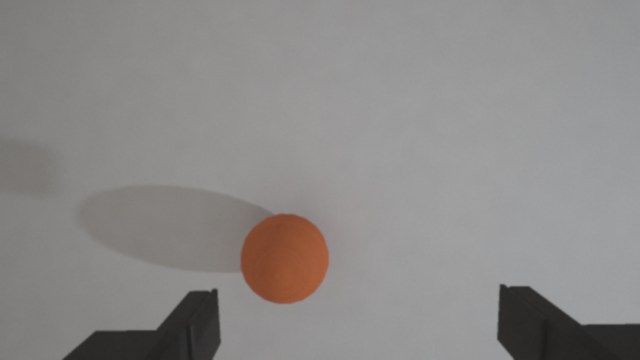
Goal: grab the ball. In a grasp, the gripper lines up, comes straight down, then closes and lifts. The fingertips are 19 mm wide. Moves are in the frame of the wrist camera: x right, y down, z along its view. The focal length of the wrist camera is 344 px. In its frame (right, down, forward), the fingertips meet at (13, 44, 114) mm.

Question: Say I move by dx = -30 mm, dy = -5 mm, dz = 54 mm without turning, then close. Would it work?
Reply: Yes

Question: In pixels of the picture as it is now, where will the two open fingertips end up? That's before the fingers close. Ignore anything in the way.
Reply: (189, 261) and (377, 258)
